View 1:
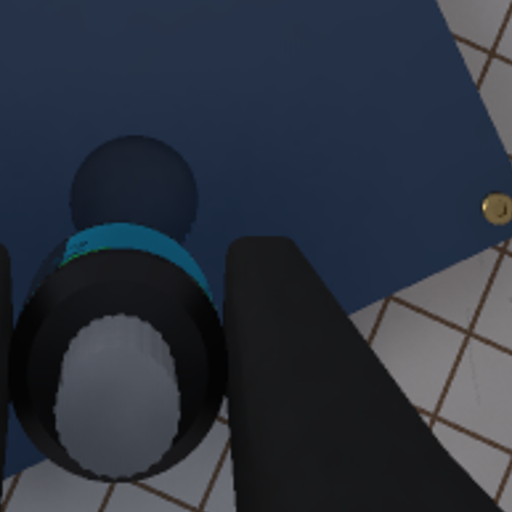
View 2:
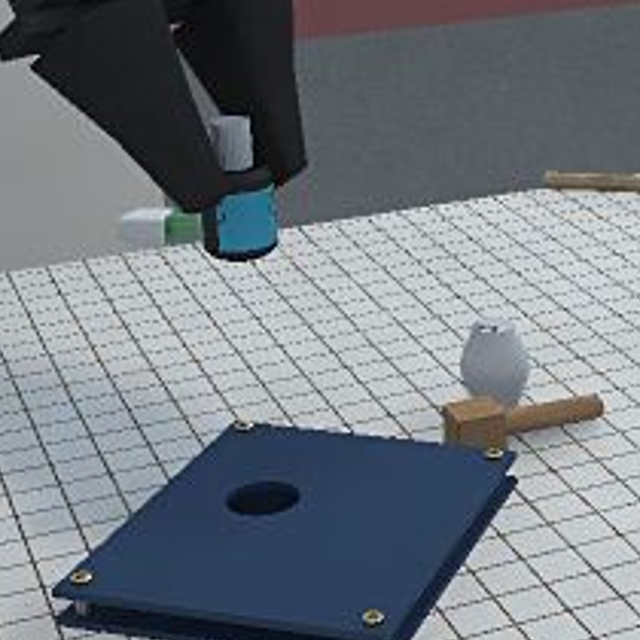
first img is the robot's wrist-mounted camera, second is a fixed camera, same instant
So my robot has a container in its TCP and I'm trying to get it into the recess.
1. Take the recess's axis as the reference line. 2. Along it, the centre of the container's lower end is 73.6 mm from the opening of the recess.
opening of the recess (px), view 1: (134, 200)
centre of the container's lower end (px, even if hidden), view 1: (119, 314)
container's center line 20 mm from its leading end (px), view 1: (118, 360)
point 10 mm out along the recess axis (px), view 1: (134, 210)
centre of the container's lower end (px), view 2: (241, 251)
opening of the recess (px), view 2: (263, 498)
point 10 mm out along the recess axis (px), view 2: (260, 466)
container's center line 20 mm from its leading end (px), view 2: (235, 180)
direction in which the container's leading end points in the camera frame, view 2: [0.00, 0.91, 0.41]
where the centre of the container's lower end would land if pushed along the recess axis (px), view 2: (265, 494)
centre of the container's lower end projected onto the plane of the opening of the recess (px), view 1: (121, 209)
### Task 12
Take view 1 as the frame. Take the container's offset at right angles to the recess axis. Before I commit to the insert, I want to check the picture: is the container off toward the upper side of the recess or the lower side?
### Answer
It's off toward the lower side in the picture.
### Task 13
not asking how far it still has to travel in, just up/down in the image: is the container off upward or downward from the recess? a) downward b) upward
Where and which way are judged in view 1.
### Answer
a
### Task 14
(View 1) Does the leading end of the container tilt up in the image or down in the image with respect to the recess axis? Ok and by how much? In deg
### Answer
1° down
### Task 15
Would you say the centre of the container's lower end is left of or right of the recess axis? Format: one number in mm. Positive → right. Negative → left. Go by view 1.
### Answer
-2
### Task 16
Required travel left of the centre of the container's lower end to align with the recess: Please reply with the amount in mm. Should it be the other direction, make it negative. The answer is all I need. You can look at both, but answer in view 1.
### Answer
-2
